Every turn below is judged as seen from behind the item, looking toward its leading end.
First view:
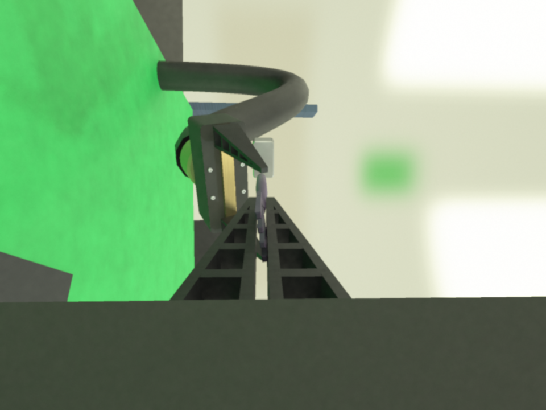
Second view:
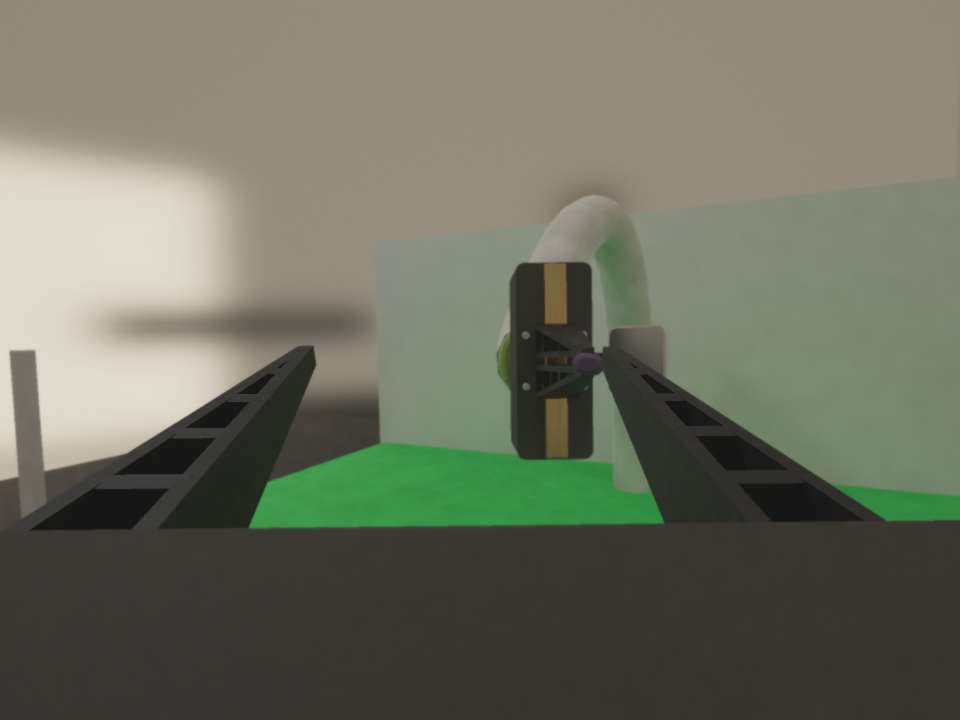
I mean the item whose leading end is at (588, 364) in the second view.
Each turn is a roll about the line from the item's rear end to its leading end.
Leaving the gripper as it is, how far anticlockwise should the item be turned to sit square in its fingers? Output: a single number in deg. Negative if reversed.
-8

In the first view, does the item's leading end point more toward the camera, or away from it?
Away

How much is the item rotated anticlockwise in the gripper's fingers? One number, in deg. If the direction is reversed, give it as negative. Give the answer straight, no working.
8
